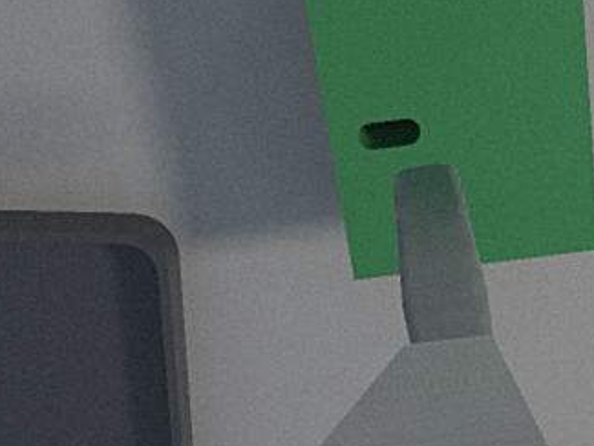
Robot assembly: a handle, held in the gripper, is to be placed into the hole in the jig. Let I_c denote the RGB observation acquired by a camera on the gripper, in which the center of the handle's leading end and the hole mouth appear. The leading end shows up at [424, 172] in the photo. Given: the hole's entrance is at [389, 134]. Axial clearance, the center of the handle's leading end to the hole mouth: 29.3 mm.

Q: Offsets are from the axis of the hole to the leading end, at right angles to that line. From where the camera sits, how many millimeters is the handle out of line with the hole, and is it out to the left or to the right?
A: 6.6 mm, to the right
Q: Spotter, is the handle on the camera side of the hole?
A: Yes
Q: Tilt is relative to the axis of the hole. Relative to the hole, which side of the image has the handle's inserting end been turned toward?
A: Left
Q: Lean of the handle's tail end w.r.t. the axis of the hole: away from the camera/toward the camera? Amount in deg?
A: 1° toward
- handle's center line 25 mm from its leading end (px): [432, 219]
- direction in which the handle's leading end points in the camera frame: [-0.06, -0.42, 0.90]
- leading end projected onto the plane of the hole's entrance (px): [422, 126]
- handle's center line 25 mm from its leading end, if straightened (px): [427, 222]
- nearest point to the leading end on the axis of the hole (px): [387, 181]
